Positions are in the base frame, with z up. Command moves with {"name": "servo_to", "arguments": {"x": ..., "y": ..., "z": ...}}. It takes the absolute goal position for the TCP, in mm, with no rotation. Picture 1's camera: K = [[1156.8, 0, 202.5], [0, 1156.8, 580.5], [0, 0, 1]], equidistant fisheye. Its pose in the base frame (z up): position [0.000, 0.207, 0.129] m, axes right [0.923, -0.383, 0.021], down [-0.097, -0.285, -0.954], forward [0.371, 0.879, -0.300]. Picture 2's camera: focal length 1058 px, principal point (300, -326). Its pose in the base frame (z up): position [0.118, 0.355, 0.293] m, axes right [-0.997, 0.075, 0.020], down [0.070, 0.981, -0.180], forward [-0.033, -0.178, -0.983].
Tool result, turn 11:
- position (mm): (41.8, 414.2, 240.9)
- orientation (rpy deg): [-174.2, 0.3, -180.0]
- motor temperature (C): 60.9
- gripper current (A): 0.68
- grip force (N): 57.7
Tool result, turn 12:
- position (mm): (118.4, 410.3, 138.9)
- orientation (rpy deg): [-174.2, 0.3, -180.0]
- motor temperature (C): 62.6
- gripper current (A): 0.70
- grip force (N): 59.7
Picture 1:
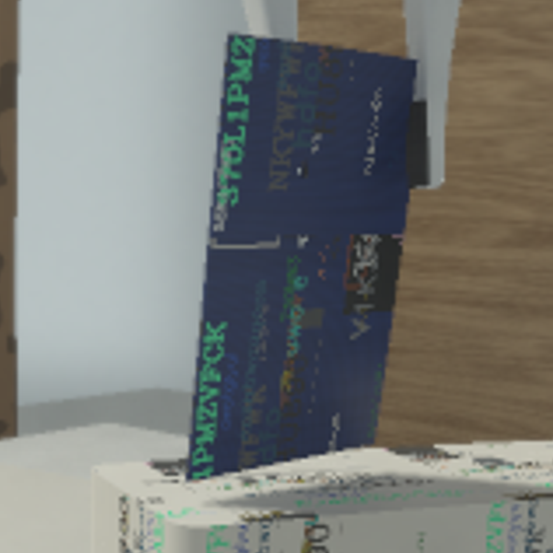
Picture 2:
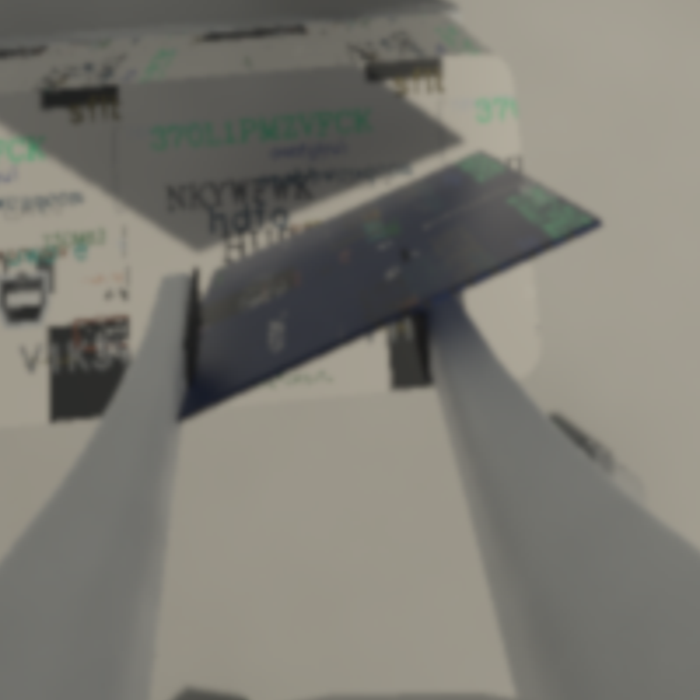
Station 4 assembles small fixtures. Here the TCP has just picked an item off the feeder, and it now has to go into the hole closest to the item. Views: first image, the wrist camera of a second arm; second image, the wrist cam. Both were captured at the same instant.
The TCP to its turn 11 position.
{"name": "servo_to", "arguments": {"x": 41.8, "y": 414.2, "z": 240.9}}
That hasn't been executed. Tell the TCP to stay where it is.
{"name": "servo_to", "arguments": {"x": 118.4, "y": 410.3, "z": 138.9}}
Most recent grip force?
59.7 N
